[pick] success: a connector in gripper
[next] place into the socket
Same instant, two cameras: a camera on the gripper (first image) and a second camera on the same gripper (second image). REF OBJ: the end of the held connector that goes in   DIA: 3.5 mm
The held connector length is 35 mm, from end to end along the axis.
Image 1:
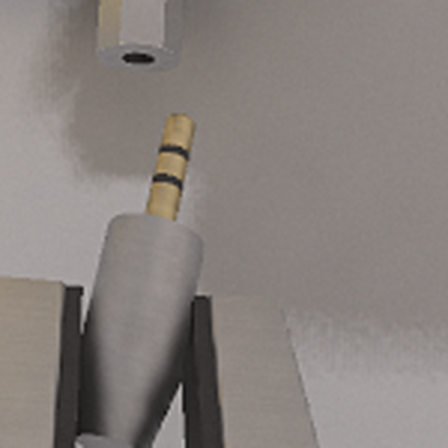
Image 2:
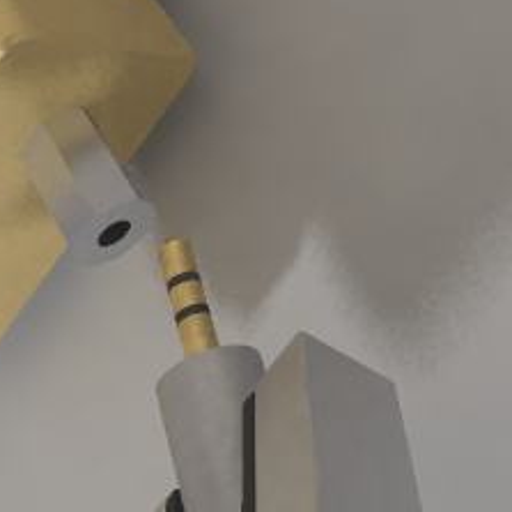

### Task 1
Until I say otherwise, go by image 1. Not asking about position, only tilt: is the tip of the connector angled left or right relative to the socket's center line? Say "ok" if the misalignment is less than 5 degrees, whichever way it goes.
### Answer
Right
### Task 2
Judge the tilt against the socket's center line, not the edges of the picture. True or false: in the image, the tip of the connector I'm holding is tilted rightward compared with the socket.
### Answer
True
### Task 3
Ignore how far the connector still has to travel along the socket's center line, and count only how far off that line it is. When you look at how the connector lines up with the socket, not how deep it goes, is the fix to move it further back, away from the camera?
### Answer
No
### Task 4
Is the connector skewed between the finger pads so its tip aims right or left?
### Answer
Right
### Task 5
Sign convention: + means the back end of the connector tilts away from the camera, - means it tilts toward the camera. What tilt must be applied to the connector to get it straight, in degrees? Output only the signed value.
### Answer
+11
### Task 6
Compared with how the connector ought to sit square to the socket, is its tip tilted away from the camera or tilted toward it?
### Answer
Away from the camera
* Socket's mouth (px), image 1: [138, 58]
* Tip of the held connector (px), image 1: [181, 118]
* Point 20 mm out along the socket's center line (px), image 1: [129, 238]
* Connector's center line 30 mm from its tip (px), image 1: [122, 395]
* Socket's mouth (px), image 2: [114, 233]
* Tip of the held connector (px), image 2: [172, 244]
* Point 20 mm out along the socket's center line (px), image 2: [207, 391]
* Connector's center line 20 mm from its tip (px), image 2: [226, 436]
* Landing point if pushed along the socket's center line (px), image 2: [143, 197]
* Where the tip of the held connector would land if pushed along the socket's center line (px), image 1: [183, 63]
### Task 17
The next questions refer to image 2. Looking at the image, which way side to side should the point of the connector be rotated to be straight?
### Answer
Left
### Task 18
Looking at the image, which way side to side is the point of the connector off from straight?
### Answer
Right
